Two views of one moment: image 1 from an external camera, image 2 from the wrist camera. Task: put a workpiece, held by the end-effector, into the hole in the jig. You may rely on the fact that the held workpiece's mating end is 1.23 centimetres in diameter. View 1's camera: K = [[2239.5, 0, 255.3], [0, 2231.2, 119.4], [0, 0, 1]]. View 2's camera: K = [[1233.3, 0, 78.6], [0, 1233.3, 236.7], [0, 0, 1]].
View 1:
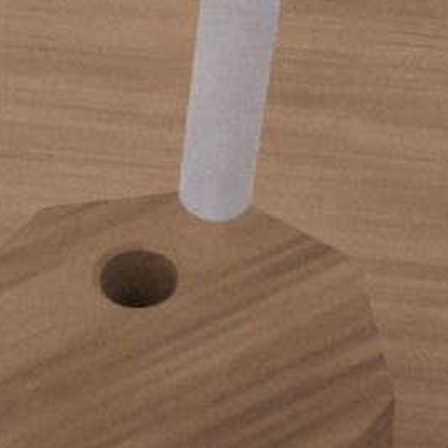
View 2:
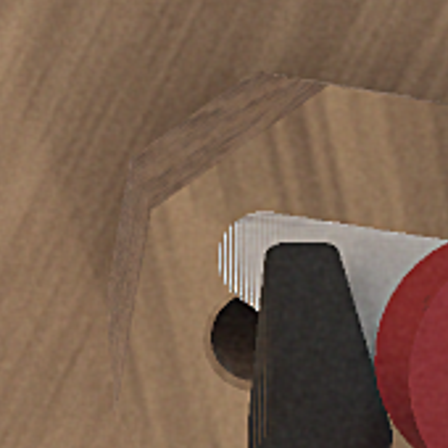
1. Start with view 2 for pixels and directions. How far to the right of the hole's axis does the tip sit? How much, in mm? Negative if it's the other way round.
-1.5
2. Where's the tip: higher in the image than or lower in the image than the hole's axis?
higher
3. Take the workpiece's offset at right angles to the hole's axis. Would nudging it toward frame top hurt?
Yes
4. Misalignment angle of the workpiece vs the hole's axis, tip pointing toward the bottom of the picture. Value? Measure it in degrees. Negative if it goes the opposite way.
7
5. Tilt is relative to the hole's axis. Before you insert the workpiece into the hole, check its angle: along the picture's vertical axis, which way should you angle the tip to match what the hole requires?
Up
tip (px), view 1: (214, 198)
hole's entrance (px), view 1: (138, 273)
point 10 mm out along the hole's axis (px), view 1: (136, 233)
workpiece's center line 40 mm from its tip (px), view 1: (238, 13)
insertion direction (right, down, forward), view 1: [0.00, 0.73, 0.69]
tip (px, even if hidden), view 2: (262, 257)
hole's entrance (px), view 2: (258, 338)
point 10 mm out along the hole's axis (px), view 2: (268, 356)
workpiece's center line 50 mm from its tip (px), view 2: (342, 290)
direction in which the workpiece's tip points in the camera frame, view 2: [0.00, -0.04, 1.00]
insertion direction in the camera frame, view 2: [0.00, -0.16, 0.99]
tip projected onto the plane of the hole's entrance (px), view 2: (250, 242)
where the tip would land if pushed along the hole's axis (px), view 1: (215, 248)
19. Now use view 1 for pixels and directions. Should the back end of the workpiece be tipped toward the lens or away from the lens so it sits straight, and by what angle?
Toward the lens, 2°
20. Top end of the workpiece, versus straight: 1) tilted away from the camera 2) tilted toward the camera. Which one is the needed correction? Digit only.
2
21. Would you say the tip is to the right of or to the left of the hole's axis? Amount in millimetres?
right, 13.3 mm
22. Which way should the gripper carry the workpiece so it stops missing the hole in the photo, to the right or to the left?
It should carry it to the left.
